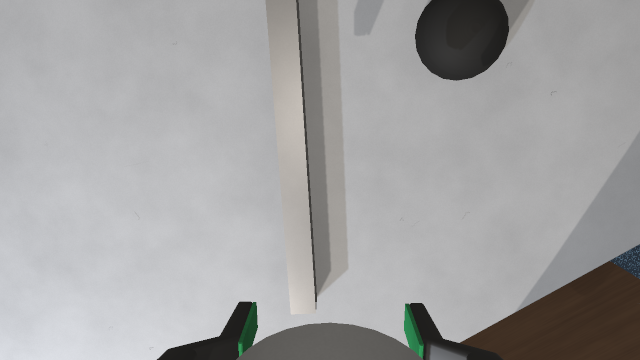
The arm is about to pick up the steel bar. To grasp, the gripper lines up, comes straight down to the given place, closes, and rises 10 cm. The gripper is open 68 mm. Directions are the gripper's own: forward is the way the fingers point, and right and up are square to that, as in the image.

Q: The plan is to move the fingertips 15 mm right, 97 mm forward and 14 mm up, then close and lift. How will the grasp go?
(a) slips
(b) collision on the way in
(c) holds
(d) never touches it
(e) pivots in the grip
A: b
